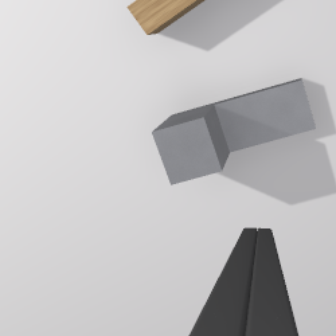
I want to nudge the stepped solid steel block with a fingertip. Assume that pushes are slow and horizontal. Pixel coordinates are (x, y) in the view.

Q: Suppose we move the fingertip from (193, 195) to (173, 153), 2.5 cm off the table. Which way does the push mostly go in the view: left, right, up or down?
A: up

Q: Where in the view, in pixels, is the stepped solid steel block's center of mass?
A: (215, 133)

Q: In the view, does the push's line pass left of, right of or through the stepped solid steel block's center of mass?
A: Left of it

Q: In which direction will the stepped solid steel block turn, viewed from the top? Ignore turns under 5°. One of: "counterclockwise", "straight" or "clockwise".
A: clockwise
